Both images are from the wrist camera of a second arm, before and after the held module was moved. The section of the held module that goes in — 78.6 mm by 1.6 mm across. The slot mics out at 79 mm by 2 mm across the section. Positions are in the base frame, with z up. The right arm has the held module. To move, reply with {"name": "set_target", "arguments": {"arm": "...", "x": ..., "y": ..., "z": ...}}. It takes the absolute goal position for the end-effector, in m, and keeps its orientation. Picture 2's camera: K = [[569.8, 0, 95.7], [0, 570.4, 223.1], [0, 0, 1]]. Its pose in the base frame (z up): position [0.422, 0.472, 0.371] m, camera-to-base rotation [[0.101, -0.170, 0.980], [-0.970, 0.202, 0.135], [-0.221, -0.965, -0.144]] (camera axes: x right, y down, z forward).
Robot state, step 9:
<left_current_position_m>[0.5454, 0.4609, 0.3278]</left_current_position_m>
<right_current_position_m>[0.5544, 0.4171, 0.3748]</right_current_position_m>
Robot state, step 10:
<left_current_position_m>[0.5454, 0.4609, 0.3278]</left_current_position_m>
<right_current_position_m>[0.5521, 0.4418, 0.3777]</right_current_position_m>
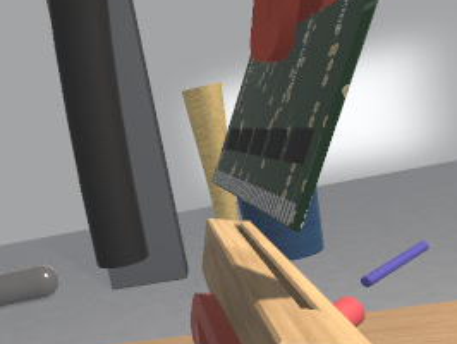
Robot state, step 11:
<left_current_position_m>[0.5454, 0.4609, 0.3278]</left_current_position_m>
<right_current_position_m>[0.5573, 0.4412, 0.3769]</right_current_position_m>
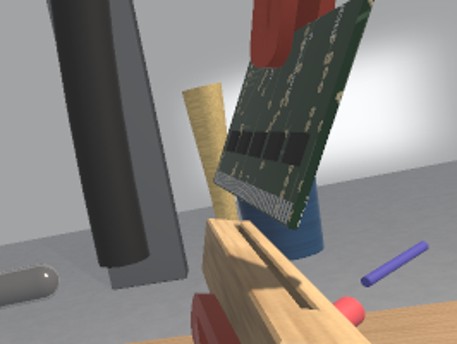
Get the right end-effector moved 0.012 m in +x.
{"name": "set_target", "arguments": {"arm": "right", "x": 0.5693, "y": 0.4412, "z": 0.3769}}
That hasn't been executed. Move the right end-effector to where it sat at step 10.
{"name": "set_target", "arguments": {"arm": "right", "x": 0.5521, "y": 0.4418, "z": 0.3777}}
